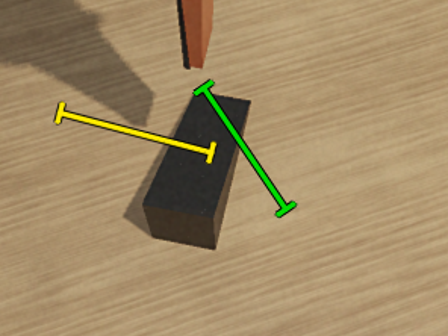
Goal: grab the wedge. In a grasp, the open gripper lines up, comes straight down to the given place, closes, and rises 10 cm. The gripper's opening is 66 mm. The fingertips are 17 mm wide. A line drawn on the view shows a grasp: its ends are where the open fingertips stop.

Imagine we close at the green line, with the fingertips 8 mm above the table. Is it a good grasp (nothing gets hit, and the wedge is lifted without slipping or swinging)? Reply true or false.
false
